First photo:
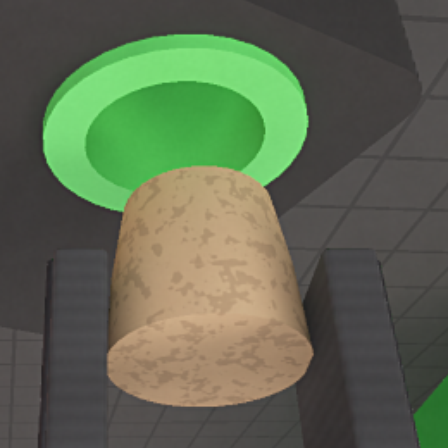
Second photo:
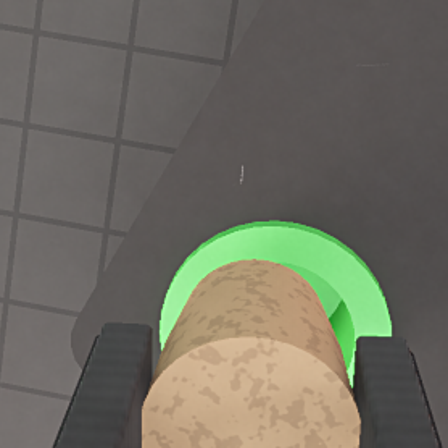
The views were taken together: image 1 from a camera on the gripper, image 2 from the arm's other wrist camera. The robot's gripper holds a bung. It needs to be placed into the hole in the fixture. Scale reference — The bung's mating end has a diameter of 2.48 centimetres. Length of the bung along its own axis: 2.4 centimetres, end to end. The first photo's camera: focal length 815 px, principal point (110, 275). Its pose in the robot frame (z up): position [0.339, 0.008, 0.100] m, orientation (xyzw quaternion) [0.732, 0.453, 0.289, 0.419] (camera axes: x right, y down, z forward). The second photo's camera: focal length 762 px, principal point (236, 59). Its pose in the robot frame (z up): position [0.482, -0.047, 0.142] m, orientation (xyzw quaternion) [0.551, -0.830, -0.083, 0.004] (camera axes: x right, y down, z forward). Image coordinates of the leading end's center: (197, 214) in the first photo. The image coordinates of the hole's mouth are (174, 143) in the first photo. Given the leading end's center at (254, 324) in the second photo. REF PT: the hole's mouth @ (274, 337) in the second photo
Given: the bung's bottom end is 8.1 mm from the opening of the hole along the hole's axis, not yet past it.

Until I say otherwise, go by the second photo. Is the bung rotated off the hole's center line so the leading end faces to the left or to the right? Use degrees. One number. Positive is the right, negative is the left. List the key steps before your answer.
Leading end at (254, 324)
20 mm back along its center line: (250, 415)
If it were straight, that would be at (243, 404)
The difference has a component of 7.7 px to the right
At about 8.2 px/mm, that's 7.7 / 8.2 = 0.9 mm
Its tail end leans asin(0.9 / 20) = 3° that way, so its leading end points to the left
=> -3
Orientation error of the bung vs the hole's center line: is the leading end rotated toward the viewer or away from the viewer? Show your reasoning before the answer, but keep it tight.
Leading end at (254, 324)
20 mm back along its center line: (250, 415)
If it were straight, that would be at (243, 404)
The difference has a component of 10.3 px away from the viewer
At about 7.56 px/mm, that's 10.3 / 7.56 = 1.4 mm
Its tail end leans asin(1.4 / 20) = 4° that way, so its leading end points toward the viewer
=> toward
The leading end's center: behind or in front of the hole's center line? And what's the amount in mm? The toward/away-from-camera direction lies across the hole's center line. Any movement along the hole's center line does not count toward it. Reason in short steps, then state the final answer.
The second photo: leading end at (254, 324), hole at (274, 337)
The first photo: leading end at (197, 214), hole at (174, 143)
Let g be the gap along the axis, d the offset away from the second photo's camera, and s the offset to the right in the second photo
s ≈ -3.3 mm
In the second photo it looks -1.5 mm out along the axis: 0.47 g + 0.88 d + 0.02 s = -1.5
In the first photo it looks 10.3 mm out along the axis: 0.79 g - 0.6 d - 0.11 s = 10.3
Solving: g = 8.1 mm, d = -5.9 mm
=> in front, 5.9 mm
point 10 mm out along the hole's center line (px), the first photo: (180, 202)
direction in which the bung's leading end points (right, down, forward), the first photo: [0.00, -0.84, 0.54]
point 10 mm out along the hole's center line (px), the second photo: (272, 372)
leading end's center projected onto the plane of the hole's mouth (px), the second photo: (257, 300)
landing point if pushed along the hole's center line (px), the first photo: (191, 168)
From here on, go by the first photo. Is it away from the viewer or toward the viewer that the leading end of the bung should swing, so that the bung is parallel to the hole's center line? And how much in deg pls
toward, 4°
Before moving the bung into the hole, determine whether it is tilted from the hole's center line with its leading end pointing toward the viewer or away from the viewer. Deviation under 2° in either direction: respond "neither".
away
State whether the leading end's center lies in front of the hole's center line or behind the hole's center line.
behind
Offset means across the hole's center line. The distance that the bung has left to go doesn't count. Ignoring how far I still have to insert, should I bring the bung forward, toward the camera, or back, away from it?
I should bring it forward.
